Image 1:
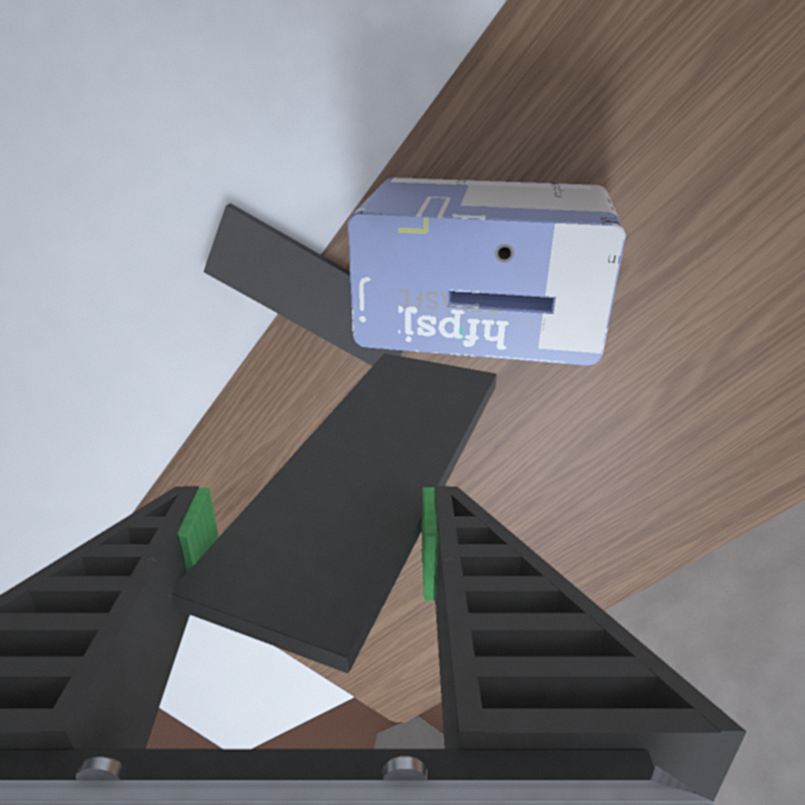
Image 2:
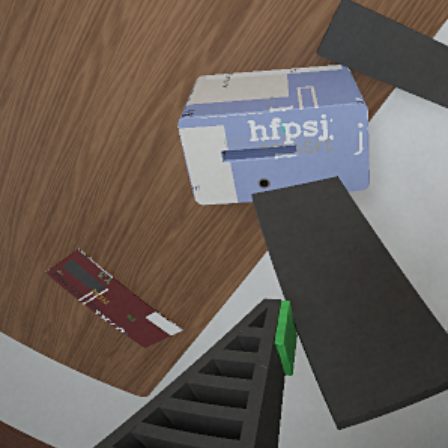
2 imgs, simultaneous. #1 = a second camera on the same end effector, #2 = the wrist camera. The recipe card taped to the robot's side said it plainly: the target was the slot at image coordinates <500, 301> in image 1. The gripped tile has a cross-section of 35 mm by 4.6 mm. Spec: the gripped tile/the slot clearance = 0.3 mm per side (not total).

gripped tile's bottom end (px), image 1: [438, 369]
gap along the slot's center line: 41.2 mm
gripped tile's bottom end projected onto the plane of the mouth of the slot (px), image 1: [453, 314]
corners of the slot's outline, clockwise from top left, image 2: [222, 151], [296, 145], [297, 155], [224, 161]
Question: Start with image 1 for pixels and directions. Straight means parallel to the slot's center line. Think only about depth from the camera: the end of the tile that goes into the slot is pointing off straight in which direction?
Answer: Toward the camera
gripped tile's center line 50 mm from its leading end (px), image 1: [370, 466]
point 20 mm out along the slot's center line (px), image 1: [497, 325]
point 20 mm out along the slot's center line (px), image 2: [258, 176]
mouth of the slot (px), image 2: [259, 153]
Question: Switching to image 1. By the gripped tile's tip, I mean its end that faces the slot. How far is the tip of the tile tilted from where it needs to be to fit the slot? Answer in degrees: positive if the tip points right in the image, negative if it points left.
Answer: +11°
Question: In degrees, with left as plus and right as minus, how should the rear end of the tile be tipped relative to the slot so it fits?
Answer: -11°
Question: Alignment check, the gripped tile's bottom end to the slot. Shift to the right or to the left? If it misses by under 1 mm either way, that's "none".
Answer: right
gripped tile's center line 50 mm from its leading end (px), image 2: [337, 274]
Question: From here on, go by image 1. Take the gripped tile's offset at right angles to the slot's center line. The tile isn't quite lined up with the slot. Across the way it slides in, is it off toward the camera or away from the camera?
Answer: away
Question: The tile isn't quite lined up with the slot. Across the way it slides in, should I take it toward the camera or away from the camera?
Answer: toward
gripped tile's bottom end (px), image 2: [295, 189]
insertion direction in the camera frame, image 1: [0.19, -0.52, 0.83]
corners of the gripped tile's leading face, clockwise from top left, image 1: [384, 352], [497, 373], [495, 387], [384, 366]
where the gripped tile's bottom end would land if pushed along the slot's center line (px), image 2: [291, 140]
